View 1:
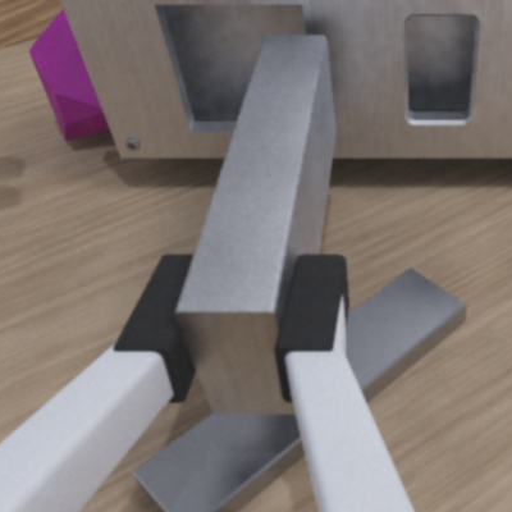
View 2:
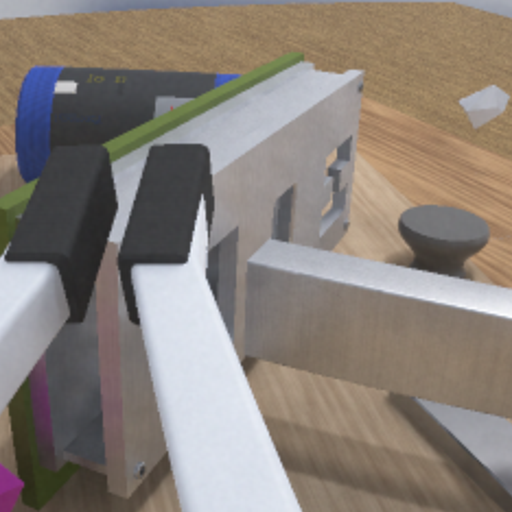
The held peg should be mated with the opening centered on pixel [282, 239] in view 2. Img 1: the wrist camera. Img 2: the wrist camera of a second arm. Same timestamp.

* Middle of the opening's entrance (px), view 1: [440, 72]
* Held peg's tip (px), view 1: [301, 87]
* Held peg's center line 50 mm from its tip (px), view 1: [278, 197]
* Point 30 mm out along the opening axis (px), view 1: [443, 131]
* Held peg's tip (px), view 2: [257, 297]
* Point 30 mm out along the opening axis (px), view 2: [370, 258]
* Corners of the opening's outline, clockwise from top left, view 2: [275, 203], [296, 184], [289, 272], [268, 295]
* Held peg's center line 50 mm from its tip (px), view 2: [427, 336]
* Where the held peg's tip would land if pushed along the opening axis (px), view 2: [233, 291]
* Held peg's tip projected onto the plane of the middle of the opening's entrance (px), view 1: [304, 74]
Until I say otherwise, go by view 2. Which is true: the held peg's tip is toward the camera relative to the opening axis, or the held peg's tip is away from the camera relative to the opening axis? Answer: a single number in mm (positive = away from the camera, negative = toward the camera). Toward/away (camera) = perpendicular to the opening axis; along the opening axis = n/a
-34.9
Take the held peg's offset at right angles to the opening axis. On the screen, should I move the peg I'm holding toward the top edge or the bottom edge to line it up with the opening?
top
